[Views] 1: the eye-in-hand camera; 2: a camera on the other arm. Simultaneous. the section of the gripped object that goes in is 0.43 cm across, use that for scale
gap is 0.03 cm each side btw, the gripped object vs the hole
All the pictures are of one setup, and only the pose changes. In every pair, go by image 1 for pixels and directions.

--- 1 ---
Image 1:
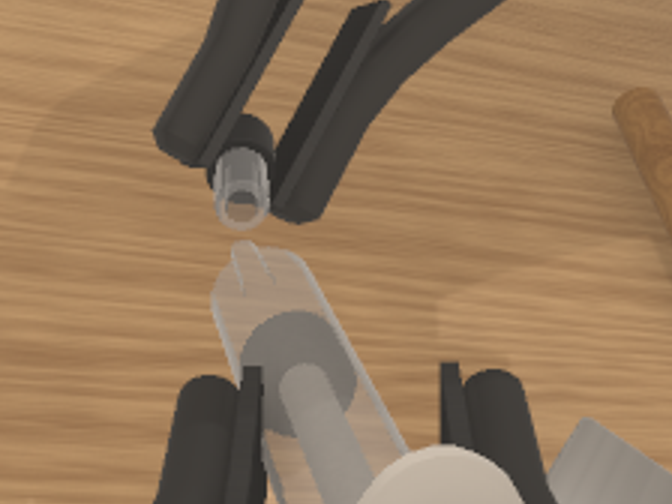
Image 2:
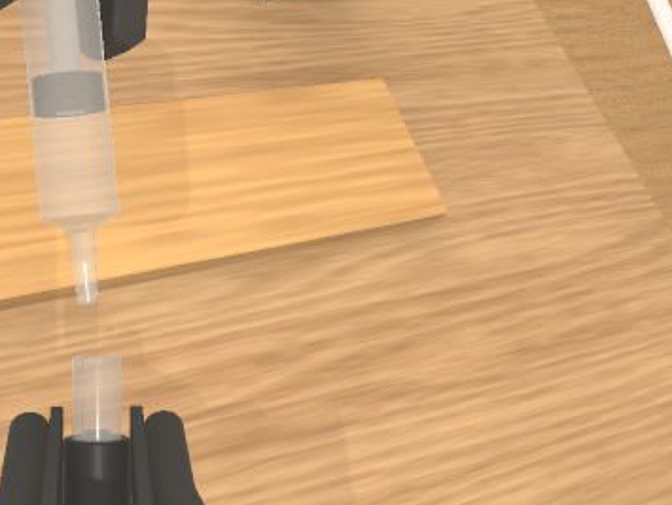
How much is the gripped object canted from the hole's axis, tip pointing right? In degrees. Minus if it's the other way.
-9.1
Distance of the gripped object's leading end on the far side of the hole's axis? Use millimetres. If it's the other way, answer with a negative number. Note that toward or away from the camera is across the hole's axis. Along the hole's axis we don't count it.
2.8
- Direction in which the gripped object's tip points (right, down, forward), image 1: [-0.26, -0.18, 0.95]

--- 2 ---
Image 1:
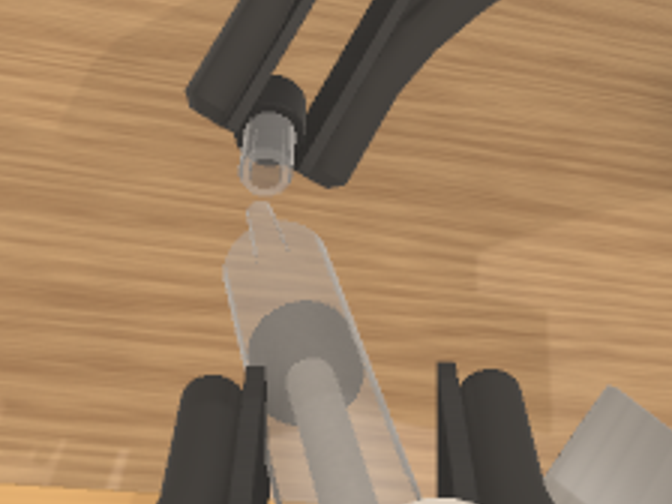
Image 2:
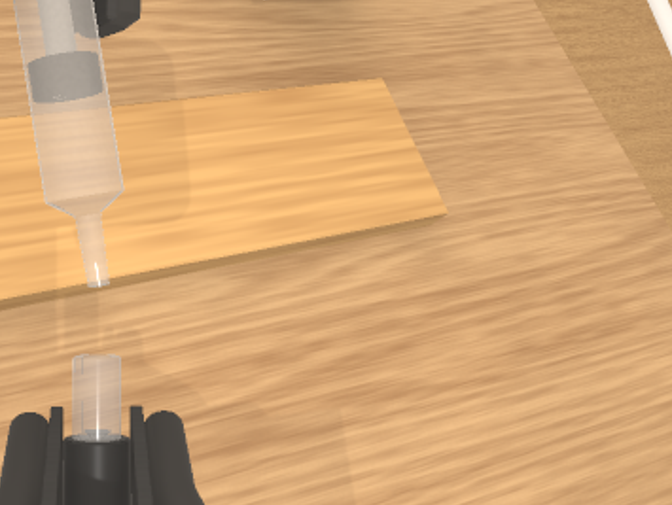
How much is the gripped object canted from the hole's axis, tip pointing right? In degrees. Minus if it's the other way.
-11.5
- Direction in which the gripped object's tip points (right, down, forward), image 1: [-0.22, -0.30, 0.93]

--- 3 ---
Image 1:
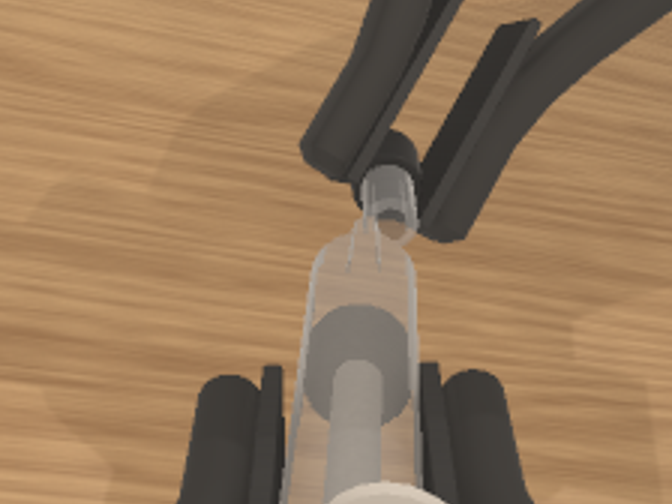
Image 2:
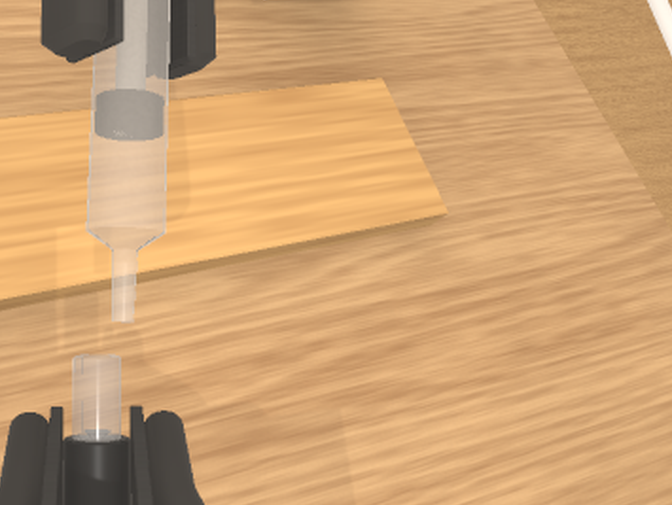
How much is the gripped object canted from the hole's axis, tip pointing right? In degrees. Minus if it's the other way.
2.5
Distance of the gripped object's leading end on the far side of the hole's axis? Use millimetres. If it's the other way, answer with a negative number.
-2.2
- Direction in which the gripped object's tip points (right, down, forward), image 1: [0.03, -0.24, 0.97]

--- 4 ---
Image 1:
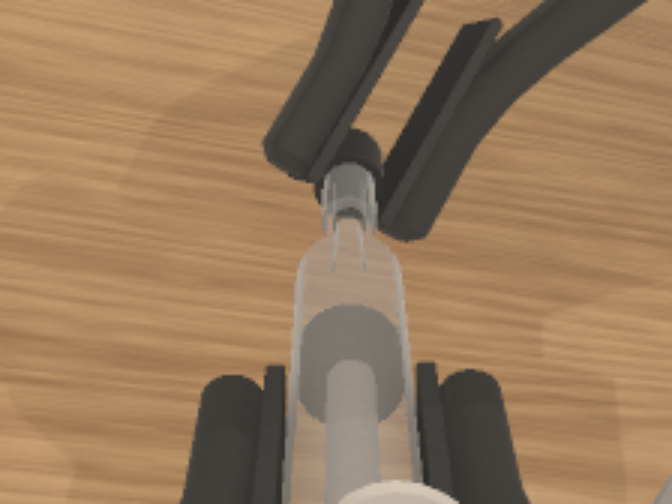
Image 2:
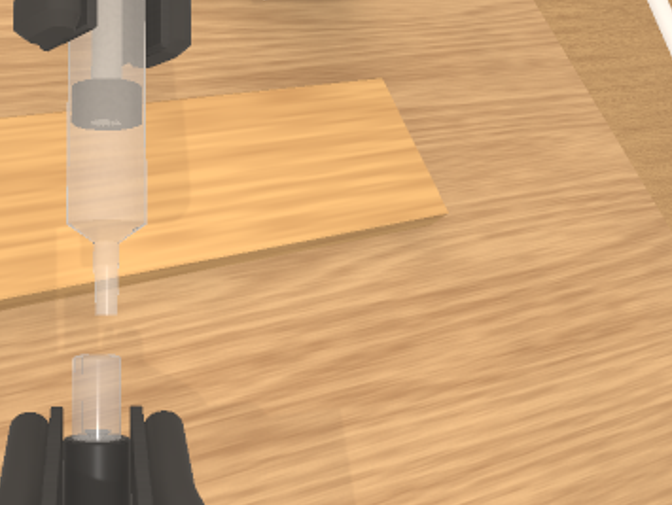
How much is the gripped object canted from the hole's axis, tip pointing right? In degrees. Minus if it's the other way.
0.0
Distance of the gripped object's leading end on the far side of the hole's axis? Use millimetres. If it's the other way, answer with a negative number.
-2.2
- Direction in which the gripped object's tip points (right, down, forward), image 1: [-0.02, -0.24, 0.97]

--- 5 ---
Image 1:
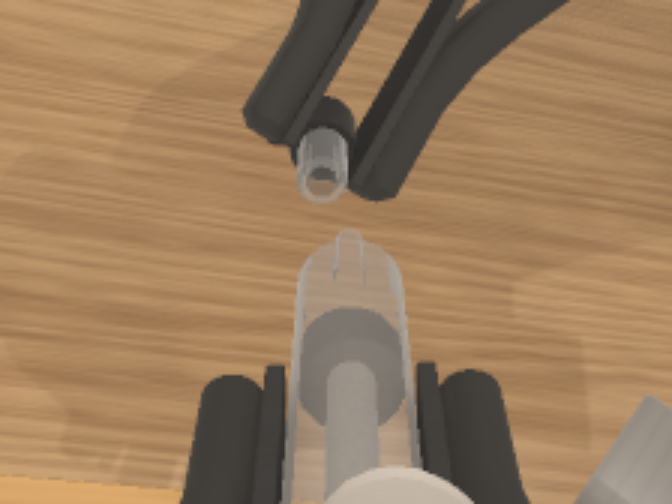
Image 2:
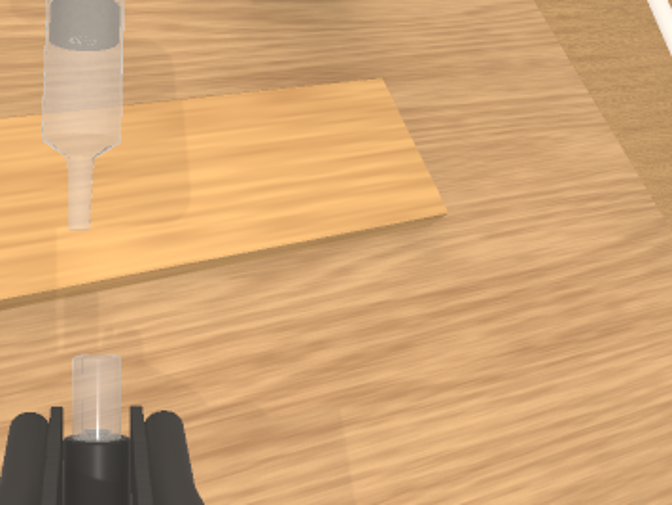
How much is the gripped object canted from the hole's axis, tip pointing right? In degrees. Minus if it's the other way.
0.1
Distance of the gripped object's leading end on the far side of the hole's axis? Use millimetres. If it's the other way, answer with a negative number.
-0.2
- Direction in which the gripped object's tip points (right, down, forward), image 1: [-0.01, -0.21, 0.98]

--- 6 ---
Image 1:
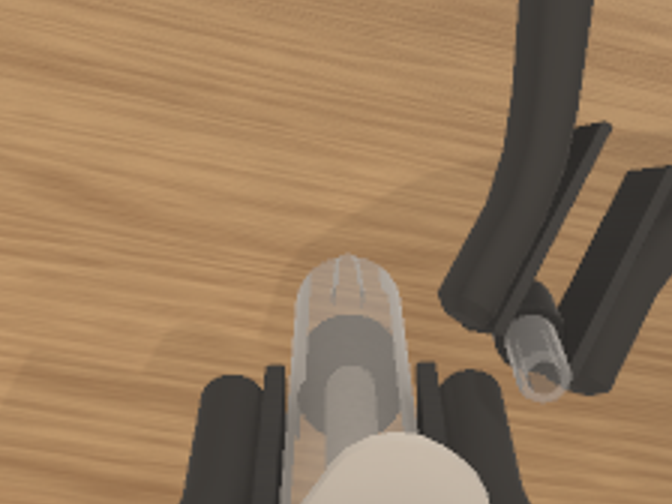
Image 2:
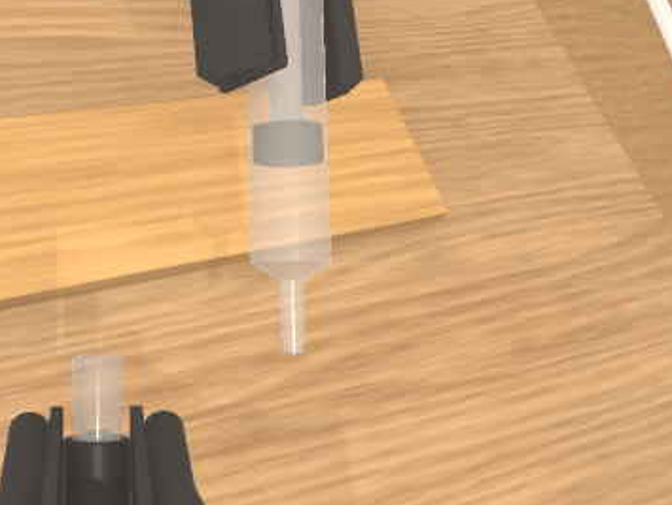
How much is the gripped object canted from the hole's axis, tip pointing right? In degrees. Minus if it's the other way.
-0.5
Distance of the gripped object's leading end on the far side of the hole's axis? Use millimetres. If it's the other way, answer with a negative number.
-21.6
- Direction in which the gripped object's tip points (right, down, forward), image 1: [-0.02, -0.12, 0.99]
